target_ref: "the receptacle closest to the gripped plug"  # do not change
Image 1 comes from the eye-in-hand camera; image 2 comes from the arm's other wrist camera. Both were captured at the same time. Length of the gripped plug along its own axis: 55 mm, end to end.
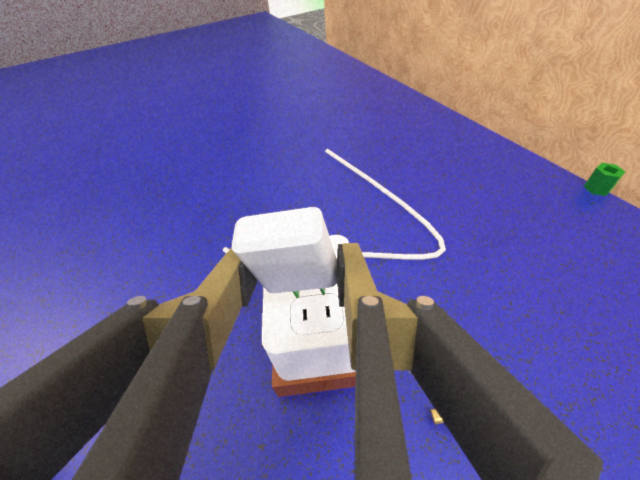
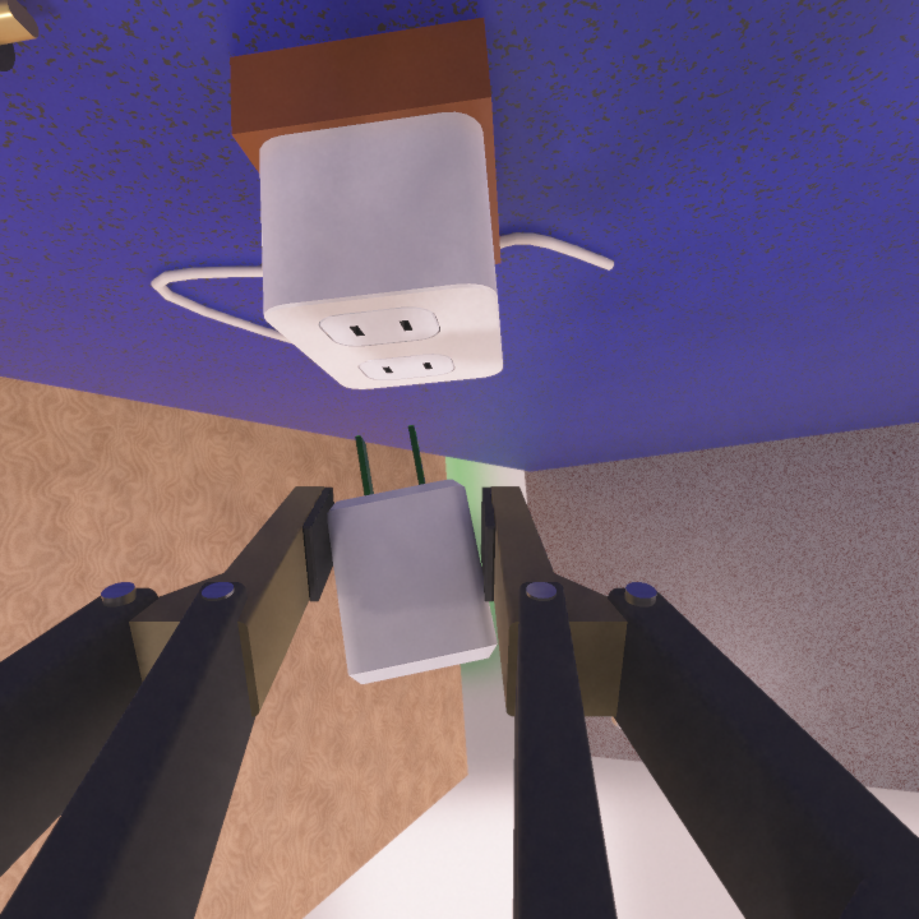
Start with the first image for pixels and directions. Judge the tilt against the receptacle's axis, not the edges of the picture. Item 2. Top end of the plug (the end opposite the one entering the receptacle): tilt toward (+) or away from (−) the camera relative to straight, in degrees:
6.4°
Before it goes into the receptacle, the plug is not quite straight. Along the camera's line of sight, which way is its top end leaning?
Toward the camera
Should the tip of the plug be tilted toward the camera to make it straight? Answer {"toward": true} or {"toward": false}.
{"toward": true}
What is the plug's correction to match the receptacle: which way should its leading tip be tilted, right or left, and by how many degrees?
Left, 8.4 degrees
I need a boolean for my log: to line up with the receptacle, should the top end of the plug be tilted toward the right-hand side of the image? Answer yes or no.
yes
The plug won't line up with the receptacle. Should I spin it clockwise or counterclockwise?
Spin it 5.6° counterclockwise.
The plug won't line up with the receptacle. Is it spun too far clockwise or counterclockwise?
It's spun 5.6° too far clockwise.
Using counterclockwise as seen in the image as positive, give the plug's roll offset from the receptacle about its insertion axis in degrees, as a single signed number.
-5.6
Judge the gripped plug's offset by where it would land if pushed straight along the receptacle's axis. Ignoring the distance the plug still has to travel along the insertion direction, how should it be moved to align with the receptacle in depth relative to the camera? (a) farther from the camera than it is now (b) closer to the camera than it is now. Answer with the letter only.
a
